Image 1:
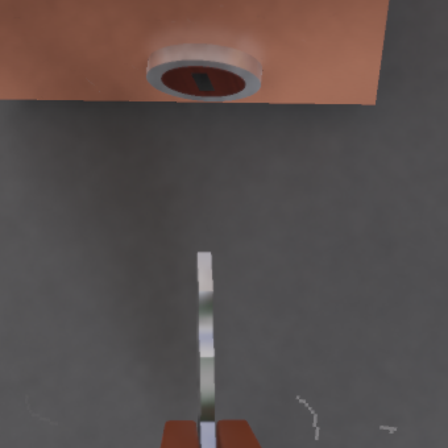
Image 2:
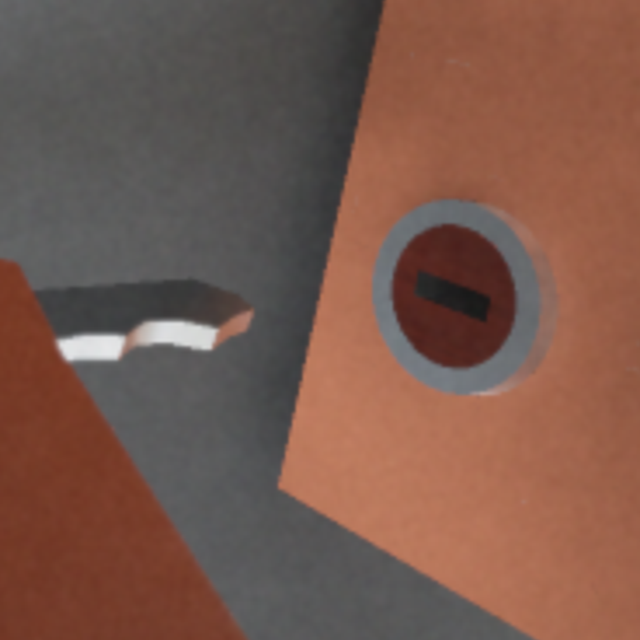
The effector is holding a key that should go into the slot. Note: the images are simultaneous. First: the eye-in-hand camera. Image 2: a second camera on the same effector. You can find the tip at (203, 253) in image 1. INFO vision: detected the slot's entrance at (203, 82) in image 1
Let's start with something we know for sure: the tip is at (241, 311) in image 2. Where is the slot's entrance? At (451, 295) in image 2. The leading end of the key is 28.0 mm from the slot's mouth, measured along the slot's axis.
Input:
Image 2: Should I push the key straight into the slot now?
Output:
Not yet. Tilt the key's tail end 6 degrees toward the top of the picture, pivoting on its tip. Turn it 15 degrees counterclockwise, as seen from its tail end. Move the key 2.8 mm toward the top of the picture and 0.5 mm to the near side. Then guide it straight in.
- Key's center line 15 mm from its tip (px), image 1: (205, 347)
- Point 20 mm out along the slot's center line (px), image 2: (308, 284)
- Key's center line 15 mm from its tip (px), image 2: (110, 323)
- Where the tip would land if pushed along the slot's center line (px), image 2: (447, 324)
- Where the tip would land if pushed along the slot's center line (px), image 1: (220, 81)
